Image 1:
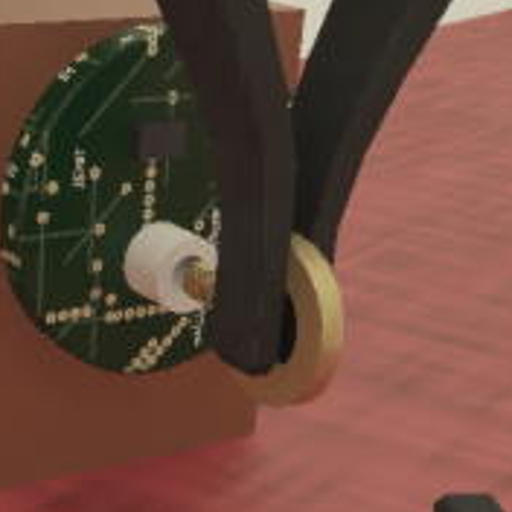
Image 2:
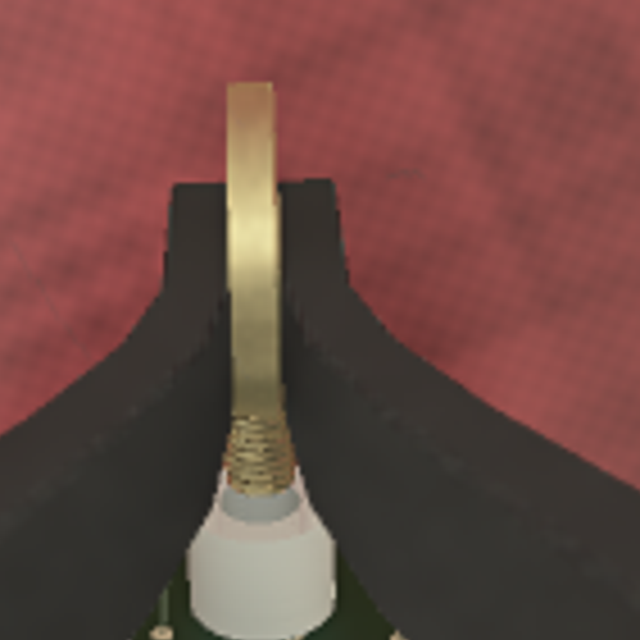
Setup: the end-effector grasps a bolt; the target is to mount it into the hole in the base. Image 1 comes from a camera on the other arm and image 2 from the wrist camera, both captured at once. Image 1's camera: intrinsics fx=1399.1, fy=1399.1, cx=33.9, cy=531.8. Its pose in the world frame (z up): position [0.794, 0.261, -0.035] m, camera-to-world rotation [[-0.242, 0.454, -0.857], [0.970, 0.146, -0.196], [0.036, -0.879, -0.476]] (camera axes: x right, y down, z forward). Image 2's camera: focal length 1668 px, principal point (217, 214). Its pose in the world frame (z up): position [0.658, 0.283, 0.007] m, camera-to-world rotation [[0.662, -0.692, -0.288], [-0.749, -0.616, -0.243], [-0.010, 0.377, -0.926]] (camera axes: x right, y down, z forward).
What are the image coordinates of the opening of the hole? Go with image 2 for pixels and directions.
(259, 500)
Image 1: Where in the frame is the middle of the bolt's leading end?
(195, 279)
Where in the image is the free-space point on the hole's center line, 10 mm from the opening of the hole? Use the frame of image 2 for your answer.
(256, 372)
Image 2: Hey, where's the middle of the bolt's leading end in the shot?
(260, 479)
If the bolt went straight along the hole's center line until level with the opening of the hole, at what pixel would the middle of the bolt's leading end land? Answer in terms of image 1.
(188, 275)
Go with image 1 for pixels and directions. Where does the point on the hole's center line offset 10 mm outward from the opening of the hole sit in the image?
(233, 298)
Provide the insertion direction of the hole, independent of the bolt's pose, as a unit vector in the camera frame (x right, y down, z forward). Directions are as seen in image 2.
[0.03, 0.93, 0.38]
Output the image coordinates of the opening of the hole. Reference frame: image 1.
(188, 275)
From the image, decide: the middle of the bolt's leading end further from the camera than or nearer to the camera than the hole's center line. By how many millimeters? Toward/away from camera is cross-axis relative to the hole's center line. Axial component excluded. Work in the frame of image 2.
0 mm
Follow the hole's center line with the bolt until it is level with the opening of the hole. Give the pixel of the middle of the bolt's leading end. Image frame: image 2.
(261, 500)
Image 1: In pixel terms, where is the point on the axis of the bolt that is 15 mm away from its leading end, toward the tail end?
(264, 314)
